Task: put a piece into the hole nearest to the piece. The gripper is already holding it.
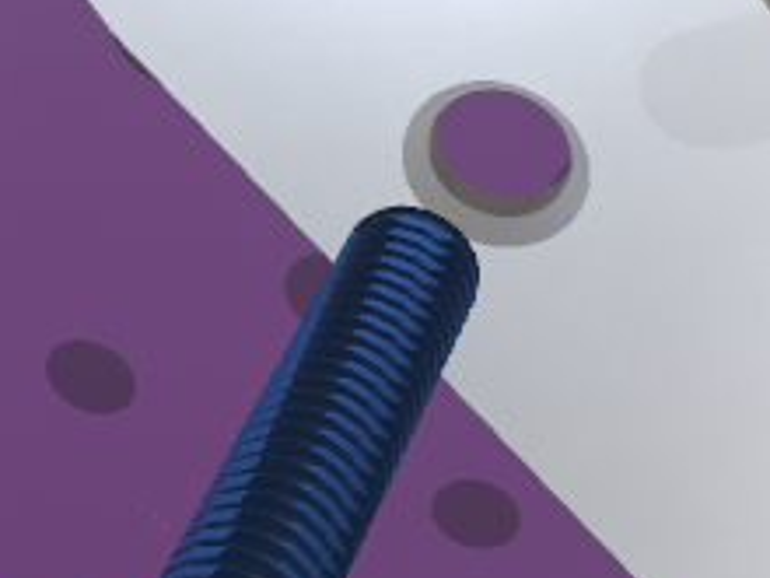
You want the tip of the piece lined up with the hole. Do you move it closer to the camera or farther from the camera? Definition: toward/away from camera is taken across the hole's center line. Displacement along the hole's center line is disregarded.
farther
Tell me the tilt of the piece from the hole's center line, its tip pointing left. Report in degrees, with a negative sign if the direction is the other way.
-4
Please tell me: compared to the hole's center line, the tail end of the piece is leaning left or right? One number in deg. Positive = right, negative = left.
-4
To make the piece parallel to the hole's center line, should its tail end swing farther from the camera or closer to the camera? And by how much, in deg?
farther, 1°
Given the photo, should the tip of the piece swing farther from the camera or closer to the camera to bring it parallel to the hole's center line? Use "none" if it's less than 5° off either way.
none
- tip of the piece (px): (414, 263)
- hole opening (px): (495, 166)
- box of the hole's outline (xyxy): [423, 101, 568, 228]
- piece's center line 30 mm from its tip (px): (307, 475)
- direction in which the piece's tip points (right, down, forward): [0.21, -0.65, 0.73]
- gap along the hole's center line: 18.7 mm
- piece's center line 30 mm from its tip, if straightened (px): (329, 490)
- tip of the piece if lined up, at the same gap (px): (454, 285)
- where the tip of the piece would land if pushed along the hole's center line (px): (458, 145)
